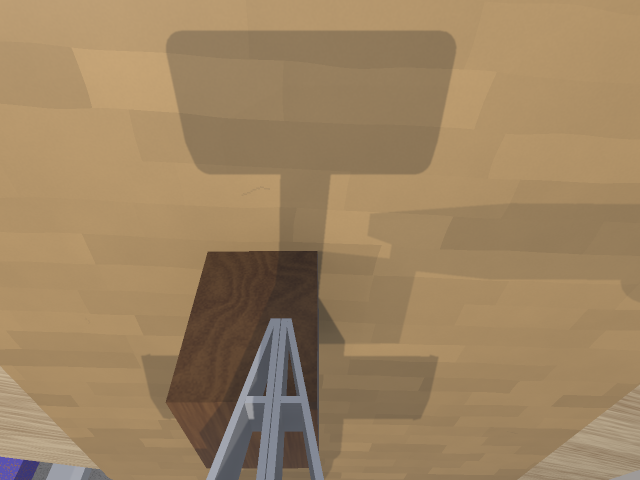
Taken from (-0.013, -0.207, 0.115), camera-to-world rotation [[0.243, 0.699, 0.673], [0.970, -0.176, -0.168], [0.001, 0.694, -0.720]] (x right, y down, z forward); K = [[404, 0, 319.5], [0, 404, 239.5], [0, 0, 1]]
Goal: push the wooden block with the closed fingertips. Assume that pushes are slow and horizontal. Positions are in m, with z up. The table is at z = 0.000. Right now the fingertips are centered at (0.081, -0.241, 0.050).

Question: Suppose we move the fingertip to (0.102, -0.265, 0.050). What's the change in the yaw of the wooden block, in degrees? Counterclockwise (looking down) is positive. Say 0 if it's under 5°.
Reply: 9

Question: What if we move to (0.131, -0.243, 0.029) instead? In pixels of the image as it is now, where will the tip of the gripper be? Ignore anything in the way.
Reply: (318, 353)

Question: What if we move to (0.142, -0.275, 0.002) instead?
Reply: (260, 324)

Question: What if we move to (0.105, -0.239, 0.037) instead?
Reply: (311, 336)
